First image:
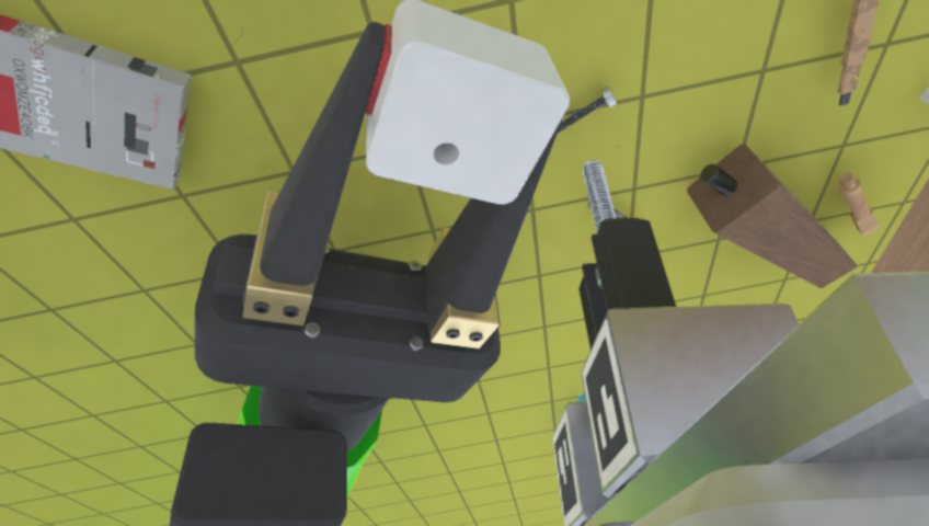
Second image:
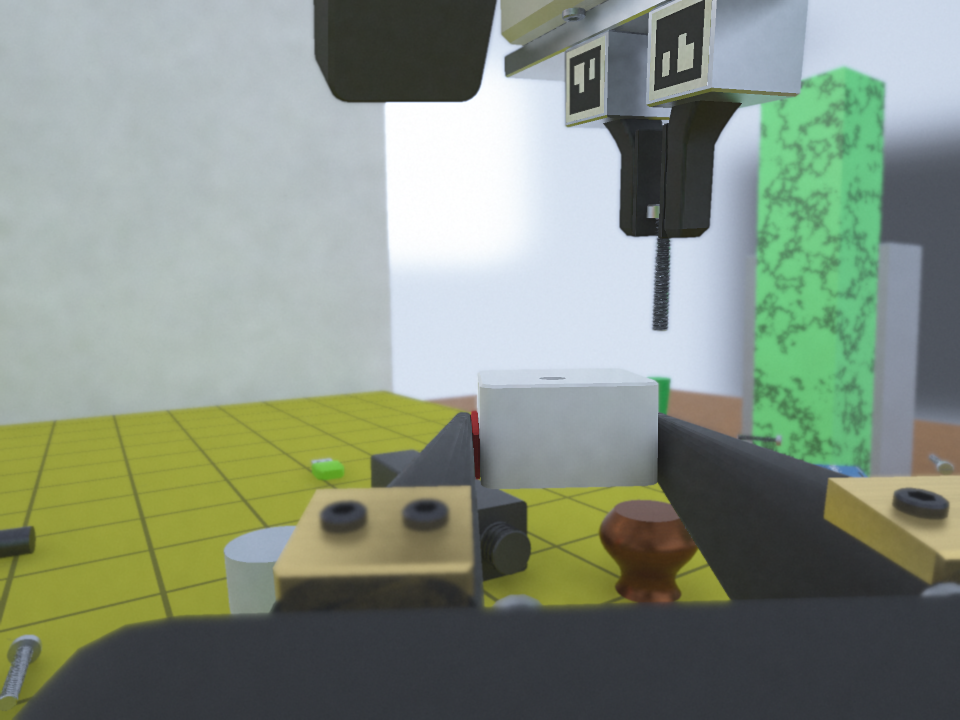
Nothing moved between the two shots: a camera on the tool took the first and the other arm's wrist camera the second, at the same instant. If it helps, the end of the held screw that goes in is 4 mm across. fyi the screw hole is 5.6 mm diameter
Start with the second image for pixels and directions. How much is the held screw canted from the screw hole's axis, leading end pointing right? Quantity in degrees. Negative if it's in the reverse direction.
-1.0
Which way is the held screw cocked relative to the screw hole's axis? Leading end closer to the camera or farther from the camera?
Farther
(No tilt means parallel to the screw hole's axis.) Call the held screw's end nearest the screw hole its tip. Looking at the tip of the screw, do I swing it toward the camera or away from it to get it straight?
Toward
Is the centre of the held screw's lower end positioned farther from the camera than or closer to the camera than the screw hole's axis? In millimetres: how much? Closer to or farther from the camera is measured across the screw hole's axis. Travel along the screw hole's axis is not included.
Farther, 17.3 mm
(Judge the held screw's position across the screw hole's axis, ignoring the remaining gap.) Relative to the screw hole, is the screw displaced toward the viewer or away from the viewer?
Away from the viewer
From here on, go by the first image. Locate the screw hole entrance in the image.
[446, 154]
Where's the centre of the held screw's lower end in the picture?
[592, 166]
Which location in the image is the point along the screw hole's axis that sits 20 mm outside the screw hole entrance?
[456, 217]
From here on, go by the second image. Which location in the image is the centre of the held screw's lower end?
[659, 329]
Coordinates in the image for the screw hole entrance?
[552, 378]
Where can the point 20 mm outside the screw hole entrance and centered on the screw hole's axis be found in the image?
[552, 281]
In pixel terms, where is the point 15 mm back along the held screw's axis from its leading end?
[662, 263]
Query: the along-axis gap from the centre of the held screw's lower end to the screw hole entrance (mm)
9.3 mm
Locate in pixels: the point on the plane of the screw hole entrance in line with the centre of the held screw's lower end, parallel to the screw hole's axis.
[659, 370]
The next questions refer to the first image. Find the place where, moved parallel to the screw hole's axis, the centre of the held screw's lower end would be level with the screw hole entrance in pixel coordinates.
[579, 140]
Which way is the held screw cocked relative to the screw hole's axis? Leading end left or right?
Right
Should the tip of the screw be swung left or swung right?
It should be swung left.
